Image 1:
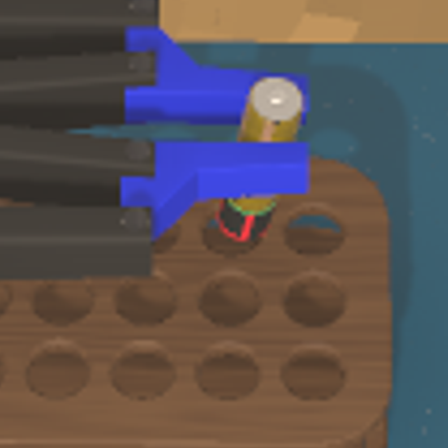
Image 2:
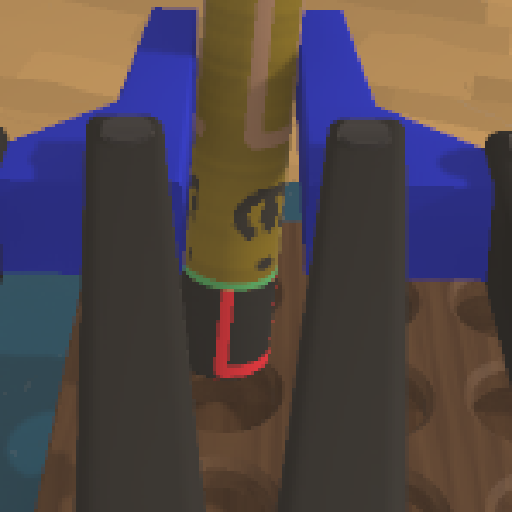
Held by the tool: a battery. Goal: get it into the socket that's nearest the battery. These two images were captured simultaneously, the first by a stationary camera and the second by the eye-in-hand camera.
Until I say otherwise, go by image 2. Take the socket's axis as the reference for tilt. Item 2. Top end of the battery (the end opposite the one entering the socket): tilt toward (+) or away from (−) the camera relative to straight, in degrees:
-8°
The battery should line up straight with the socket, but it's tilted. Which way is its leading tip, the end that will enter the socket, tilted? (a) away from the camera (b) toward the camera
b
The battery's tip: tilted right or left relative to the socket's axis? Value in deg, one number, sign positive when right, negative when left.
-3
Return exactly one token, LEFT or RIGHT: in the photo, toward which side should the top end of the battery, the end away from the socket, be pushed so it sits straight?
LEFT
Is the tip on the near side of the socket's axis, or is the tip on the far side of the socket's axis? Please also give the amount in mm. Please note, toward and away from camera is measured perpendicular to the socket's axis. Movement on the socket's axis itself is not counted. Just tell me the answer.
far side, 2.4 mm
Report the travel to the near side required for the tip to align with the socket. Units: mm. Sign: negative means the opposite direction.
2.4
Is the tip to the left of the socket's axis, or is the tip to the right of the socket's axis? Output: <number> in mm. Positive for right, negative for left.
-0.4
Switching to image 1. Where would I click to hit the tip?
(243,219)
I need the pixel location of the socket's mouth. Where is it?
(231,227)
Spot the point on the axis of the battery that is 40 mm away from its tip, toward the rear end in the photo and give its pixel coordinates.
(273,110)
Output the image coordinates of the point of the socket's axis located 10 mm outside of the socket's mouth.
(231,199)
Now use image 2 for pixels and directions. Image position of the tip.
(221,354)
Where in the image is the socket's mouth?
(223,388)
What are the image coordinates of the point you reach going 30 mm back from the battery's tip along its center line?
(244,100)
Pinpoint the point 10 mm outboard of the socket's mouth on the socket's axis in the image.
(225,312)
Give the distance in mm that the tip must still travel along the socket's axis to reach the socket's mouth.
2.5 mm
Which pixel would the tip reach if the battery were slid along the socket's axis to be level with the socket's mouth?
(220,372)
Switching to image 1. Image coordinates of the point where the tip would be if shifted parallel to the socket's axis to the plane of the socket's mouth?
(243,226)
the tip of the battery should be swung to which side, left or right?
right
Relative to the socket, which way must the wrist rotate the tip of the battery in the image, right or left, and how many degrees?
Right, 8 degrees
